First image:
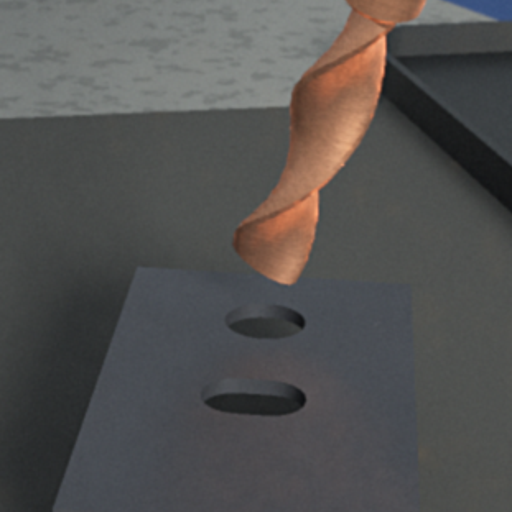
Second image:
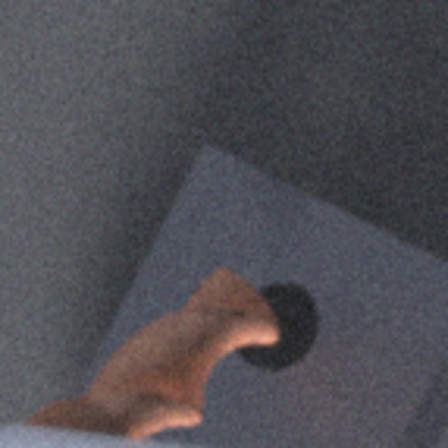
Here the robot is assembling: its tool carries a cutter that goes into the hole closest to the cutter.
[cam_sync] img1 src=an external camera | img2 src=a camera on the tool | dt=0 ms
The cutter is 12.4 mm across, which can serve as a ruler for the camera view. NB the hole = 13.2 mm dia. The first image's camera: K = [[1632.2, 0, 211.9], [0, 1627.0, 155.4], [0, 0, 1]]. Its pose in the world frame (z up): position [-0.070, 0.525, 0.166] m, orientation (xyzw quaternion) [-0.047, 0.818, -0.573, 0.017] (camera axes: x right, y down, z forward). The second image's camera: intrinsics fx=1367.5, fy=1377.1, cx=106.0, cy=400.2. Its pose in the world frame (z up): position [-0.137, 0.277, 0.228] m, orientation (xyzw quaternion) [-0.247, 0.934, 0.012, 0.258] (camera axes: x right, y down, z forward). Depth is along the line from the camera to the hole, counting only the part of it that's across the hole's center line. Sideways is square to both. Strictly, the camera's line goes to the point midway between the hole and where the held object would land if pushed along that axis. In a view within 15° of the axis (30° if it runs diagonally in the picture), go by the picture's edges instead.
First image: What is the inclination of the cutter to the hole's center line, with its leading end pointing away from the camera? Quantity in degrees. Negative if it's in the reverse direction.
+21
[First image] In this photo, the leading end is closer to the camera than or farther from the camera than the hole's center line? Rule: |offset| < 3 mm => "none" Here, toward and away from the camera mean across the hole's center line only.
none
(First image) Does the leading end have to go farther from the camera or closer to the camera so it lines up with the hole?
Closer
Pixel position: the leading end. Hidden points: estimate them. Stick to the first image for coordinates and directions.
(264, 261)
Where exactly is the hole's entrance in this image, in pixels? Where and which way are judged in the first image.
(265, 321)
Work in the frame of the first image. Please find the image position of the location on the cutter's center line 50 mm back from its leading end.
(367, 22)
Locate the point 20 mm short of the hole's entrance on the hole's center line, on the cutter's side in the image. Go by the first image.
(269, 206)
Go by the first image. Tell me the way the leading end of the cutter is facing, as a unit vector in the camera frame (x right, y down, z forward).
[-0.27, 0.71, 0.65]
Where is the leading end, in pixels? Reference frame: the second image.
(244, 305)
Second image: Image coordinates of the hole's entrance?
(274, 324)
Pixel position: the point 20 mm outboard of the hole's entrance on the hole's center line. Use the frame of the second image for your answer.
(214, 300)
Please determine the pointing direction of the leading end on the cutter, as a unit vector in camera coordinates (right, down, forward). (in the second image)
[0.38, -0.33, 0.86]
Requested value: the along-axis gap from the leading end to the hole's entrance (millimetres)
10 mm
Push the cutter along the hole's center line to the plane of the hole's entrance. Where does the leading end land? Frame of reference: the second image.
(273, 318)
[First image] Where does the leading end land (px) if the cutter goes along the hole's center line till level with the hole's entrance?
(261, 318)
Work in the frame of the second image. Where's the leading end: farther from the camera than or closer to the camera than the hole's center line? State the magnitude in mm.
Farther, 1 mm
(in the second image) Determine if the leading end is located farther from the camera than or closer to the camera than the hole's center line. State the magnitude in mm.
Farther, 1 mm
